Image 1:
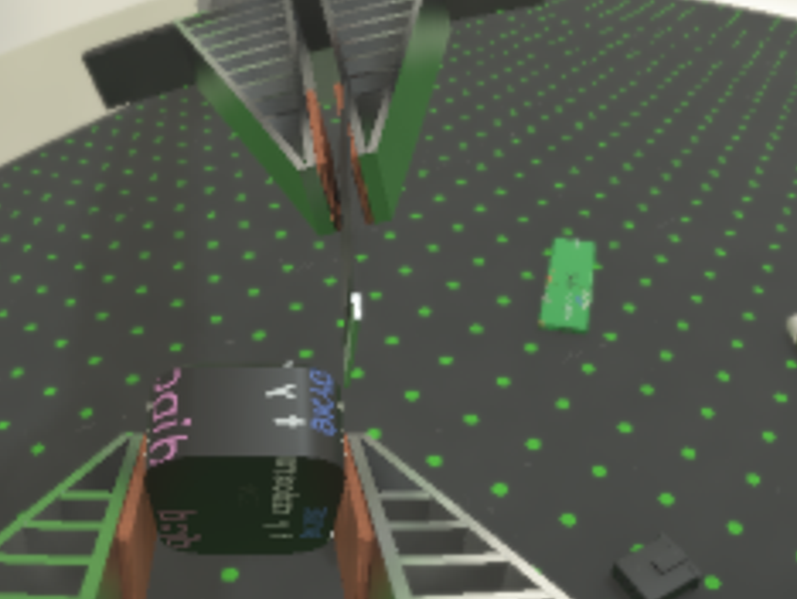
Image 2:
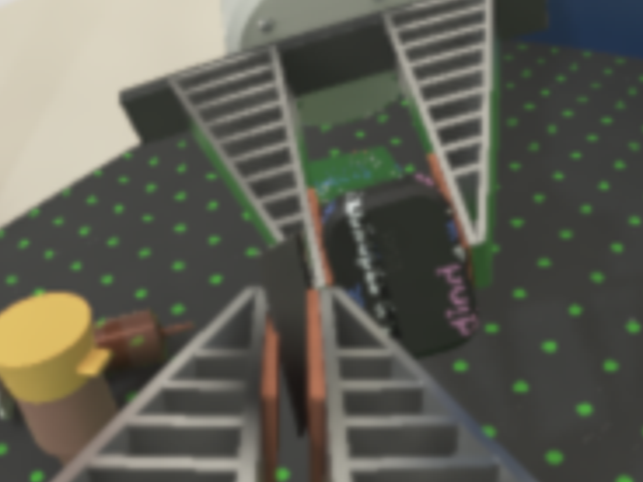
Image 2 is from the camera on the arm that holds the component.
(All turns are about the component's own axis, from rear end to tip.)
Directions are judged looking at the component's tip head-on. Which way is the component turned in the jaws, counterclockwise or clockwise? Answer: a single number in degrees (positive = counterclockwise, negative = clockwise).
-13
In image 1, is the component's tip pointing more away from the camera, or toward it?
toward
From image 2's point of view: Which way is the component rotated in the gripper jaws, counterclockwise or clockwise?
counterclockwise
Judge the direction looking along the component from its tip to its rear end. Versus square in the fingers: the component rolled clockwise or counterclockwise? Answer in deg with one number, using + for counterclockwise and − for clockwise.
-13
